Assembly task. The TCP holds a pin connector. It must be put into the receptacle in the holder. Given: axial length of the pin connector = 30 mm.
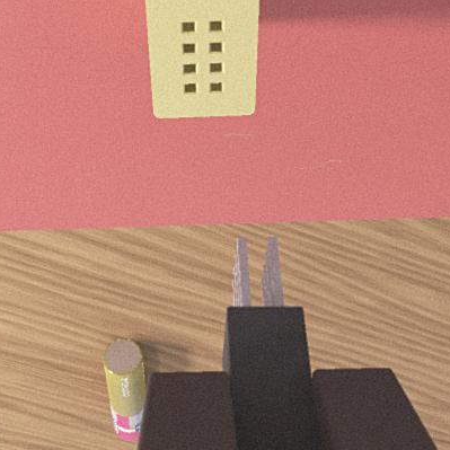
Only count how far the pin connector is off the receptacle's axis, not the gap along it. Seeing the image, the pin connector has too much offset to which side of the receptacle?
The right
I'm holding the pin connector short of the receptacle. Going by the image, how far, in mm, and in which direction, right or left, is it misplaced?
3.8 mm, right
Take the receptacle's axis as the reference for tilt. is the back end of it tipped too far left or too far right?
left
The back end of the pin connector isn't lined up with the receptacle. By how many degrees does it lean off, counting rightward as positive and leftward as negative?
-2°
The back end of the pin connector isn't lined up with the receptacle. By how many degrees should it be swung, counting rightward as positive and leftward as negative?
+2°
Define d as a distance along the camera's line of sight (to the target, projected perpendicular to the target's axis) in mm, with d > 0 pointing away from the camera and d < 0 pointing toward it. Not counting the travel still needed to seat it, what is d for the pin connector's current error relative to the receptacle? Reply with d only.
14.0
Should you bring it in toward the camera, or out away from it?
In toward the camera
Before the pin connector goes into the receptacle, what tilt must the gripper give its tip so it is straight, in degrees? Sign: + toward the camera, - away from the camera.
-9°
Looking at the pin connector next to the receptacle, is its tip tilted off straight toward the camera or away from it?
Its tip is tilted off toward the camera.
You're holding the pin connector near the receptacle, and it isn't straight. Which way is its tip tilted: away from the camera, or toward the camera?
toward
